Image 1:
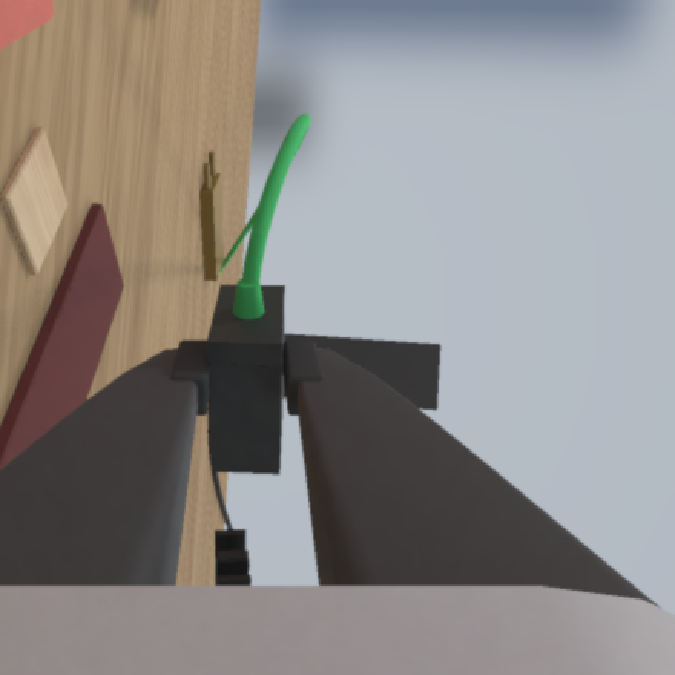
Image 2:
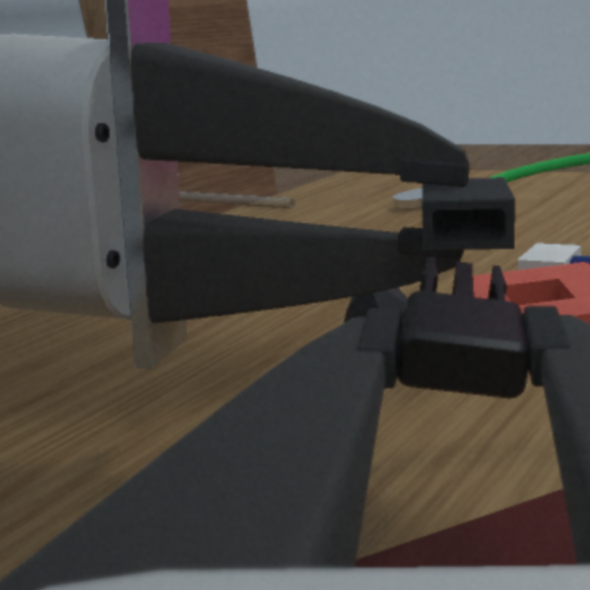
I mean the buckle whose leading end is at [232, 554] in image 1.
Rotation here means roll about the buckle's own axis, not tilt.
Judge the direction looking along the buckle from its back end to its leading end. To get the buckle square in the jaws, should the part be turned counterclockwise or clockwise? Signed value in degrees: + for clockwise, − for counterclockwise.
-8

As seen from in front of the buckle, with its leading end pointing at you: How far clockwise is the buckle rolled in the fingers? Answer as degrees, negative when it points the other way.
-8

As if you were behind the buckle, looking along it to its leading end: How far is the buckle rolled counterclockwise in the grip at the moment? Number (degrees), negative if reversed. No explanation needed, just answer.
-8

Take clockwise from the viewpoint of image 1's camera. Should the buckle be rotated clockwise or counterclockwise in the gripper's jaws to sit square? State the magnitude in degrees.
clockwise, 8°
